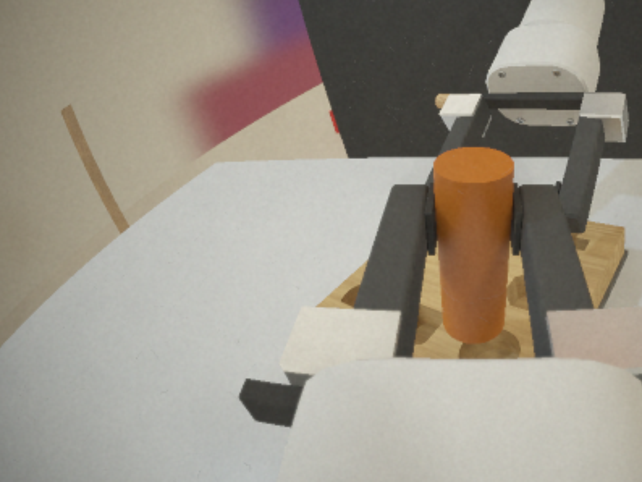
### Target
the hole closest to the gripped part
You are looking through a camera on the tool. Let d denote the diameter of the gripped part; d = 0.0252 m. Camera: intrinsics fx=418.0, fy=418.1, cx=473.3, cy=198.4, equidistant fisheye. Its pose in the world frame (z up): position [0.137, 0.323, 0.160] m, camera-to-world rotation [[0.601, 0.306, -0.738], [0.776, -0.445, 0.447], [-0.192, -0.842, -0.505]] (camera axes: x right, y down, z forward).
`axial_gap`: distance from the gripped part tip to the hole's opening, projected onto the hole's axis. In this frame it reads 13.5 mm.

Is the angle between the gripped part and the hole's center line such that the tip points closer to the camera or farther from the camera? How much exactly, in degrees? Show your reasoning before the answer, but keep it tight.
If it were straight, the gripped part would be seen about 44° from end-on
It's seen about 42° from end-on
Its top leans 44 - 42 = 2° closer to the camera, so its tip points farther from the camera
=> farther, 2°

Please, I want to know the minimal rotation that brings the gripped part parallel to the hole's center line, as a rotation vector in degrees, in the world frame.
[9, -7, 0]

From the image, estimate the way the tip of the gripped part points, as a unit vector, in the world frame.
[-0.12, -0.15, -0.98]

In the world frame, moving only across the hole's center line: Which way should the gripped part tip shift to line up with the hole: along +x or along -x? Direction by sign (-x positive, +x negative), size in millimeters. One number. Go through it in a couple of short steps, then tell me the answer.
Move right ≈ 2.6 mm, along [0.45, 0.89, 0.00]
Move farther from the camera ≈ -7.3 mm, along [-0.89, 0.45, 0.00]
x: 2.6 × 0.45 + -7.3 × -0.89 = 7.7 mm
=> -7.7

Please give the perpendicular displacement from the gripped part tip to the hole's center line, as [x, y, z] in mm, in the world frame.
[7.7, -1.0, 0.0]

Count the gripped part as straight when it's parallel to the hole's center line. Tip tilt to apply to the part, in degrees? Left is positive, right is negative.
-11°

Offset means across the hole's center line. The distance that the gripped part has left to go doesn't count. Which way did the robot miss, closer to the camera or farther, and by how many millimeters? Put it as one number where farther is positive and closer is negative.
+7.3 mm

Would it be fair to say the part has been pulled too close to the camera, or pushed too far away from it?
pushed
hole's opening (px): [489, 351]
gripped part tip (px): [473, 320]
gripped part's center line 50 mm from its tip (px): [473, 218]
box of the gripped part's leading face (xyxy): [443, 298, 504, 343]
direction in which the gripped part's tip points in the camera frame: [0.00, 0.86, 0.52]
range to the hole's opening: 17.8 cm
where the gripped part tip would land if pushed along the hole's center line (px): [479, 340]
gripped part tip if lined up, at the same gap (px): [483, 331]
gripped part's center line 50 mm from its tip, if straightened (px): [445, 220]
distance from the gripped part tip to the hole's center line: 7.7 mm
